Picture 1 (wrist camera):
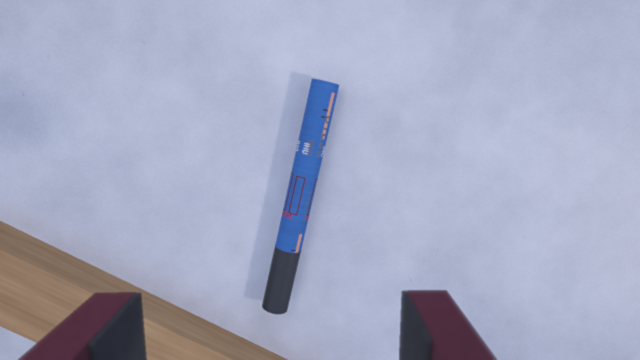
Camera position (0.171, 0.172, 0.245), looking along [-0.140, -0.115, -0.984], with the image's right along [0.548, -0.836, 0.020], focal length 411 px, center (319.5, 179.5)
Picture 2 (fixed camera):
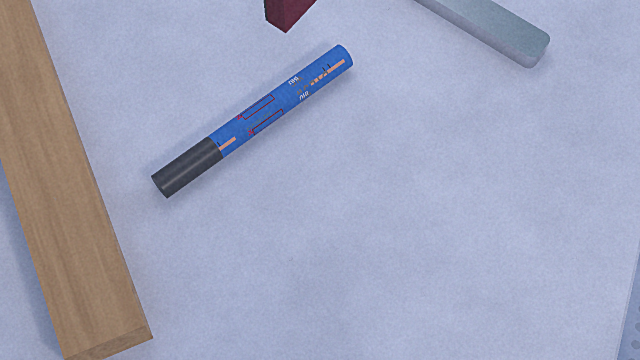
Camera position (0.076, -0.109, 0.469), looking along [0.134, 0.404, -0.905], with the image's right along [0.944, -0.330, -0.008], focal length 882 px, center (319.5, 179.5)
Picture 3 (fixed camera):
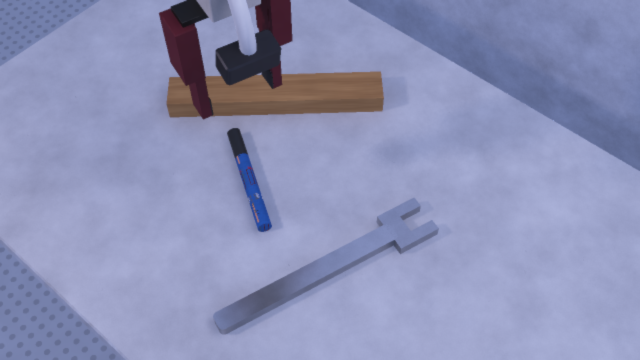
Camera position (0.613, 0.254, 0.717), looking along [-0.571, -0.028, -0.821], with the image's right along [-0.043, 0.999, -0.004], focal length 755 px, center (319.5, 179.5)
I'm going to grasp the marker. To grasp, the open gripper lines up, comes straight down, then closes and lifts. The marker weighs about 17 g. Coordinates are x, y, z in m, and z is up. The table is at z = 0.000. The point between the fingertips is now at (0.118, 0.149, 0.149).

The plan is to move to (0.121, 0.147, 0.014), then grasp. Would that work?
No.

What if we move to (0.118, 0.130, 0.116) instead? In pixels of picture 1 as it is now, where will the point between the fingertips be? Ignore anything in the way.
(329, 308)

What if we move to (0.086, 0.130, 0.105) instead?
(281, 358)

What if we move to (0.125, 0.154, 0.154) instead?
(267, 310)
